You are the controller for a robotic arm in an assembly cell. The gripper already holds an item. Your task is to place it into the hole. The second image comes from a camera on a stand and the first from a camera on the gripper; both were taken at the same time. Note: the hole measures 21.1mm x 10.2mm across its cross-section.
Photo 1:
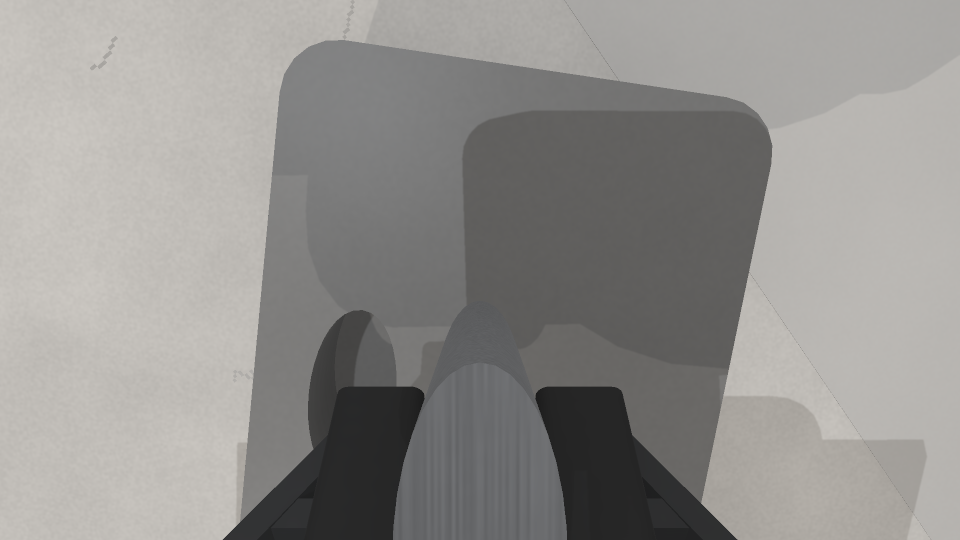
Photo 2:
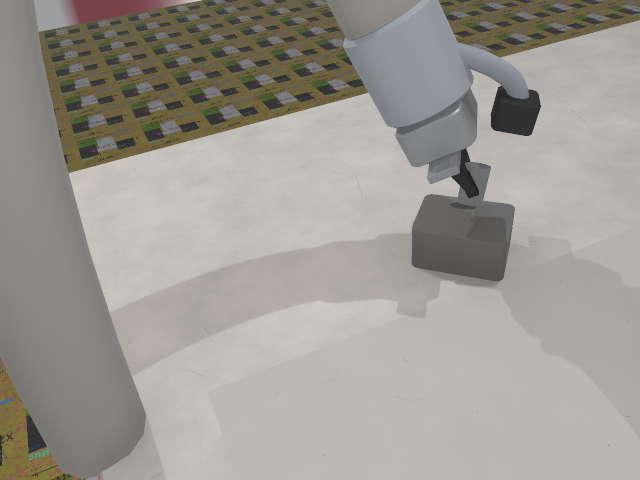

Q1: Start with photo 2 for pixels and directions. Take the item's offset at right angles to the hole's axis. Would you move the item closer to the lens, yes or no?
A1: No
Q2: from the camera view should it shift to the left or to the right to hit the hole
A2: to the left
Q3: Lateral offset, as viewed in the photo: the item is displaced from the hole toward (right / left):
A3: Right
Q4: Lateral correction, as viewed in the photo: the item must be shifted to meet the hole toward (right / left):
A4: Left
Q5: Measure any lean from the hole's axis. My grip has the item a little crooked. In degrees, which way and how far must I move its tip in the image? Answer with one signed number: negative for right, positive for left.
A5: -6.7°
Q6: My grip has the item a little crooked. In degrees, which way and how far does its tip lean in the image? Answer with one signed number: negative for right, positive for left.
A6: 6.7°
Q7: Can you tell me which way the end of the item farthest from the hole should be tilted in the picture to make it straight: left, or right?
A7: Left
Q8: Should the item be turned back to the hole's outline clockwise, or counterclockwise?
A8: clockwise
